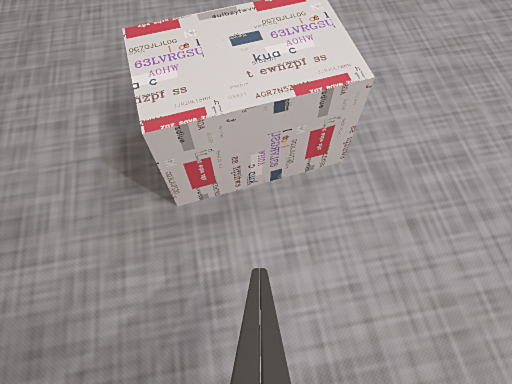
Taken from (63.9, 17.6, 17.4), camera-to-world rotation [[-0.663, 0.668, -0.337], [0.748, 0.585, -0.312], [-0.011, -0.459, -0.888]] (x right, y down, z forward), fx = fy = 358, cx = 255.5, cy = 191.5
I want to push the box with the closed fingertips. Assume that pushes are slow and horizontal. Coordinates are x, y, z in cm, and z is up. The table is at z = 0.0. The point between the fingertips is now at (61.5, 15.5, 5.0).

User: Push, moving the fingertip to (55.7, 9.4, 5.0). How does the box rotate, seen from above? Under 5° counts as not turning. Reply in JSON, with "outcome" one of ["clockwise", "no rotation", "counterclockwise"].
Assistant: {"outcome": "no rotation"}

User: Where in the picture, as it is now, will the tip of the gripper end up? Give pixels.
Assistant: (242, 91)

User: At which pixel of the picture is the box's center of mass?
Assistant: (245, 102)

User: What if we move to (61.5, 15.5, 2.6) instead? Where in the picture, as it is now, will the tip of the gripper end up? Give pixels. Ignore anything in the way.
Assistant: (259, 288)

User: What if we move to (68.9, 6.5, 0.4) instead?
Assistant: (12, 290)

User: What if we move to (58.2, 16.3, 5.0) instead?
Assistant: (335, 223)

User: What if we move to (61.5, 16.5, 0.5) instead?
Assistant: (276, 314)

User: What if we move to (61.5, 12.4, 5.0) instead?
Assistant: (198, 220)

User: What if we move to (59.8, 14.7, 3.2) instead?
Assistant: (272, 241)
